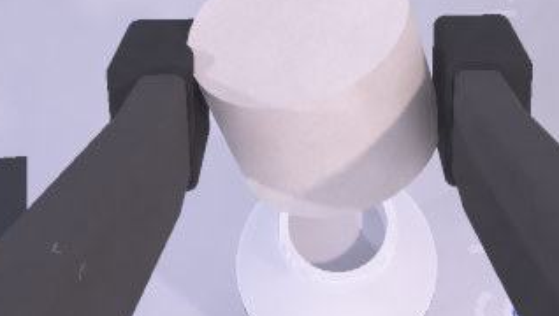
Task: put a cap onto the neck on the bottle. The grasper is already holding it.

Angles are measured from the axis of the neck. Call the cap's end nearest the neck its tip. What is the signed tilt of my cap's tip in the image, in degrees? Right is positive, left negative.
15°
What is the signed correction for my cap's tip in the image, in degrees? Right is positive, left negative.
-15°
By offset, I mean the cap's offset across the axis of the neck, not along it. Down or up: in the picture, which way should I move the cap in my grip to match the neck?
down
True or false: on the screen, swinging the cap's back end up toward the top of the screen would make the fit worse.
True
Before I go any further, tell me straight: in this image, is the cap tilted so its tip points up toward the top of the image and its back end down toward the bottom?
No
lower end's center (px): [339, 135]
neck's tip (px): [337, 223]
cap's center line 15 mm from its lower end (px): [307, 51]
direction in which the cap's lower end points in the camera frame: [0.25, 0.66, 0.70]
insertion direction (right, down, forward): [0.00, 0.32, 0.95]
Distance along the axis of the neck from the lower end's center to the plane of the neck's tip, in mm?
Hard to tell when looking along the axis: roughly 32 to 52 mm. A side view would settle it.
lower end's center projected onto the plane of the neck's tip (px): [337, 219]
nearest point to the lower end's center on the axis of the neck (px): [339, 140]
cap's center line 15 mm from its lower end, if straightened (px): [340, 95]
